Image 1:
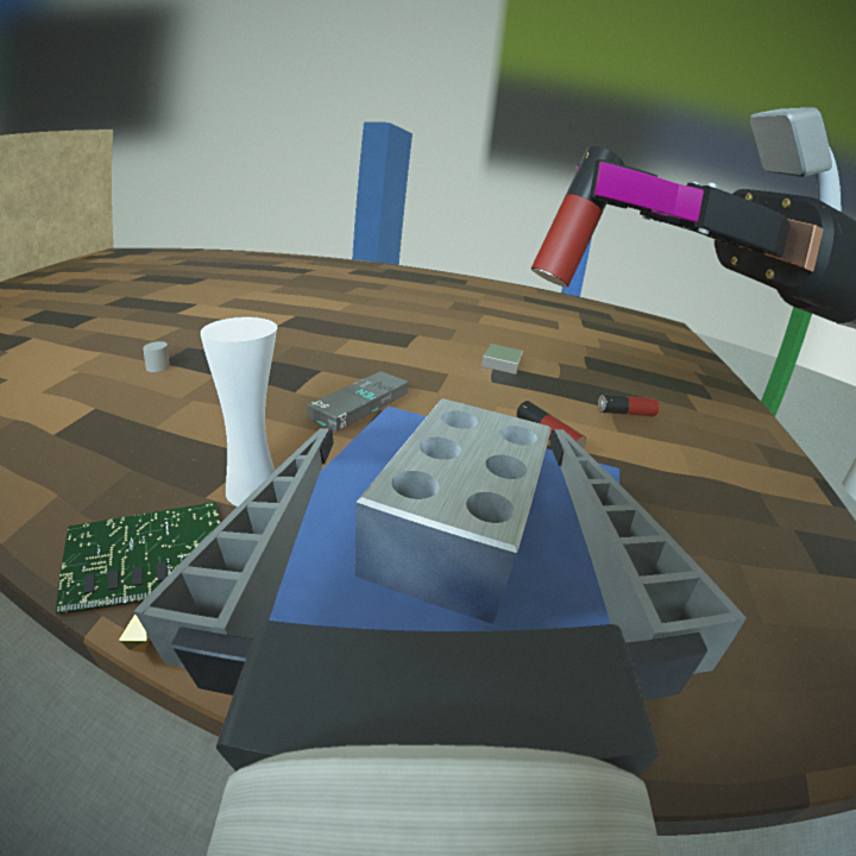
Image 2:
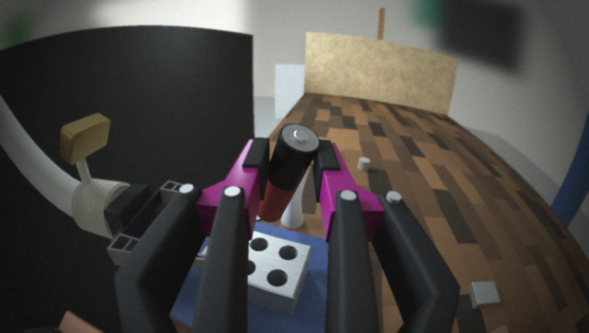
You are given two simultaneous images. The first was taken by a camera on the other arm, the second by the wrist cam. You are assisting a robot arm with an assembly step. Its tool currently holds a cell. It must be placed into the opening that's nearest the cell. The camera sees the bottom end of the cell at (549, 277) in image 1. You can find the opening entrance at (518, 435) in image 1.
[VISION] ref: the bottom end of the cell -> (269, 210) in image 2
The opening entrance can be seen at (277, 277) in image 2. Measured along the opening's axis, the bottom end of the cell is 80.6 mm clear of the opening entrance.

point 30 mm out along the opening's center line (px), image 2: (276, 258)
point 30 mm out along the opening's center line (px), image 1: (530, 380)
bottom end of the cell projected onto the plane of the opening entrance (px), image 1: (515, 438)
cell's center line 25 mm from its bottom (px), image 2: (278, 189)
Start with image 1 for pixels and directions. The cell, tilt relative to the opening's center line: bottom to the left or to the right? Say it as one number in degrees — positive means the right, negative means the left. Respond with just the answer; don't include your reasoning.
-14
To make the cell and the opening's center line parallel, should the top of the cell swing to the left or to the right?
left
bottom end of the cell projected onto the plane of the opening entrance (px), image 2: (272, 275)
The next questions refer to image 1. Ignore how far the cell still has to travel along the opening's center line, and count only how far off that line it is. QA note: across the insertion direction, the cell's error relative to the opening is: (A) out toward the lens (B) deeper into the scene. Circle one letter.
A
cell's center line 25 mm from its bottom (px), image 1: (572, 228)
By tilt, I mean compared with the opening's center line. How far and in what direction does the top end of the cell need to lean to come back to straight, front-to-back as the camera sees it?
20° toward the camera
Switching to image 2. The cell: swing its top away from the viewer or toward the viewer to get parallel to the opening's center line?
away
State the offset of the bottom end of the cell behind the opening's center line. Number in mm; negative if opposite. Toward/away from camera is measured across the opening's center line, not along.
2
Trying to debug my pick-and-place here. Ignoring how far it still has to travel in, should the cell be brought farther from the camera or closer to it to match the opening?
Closer
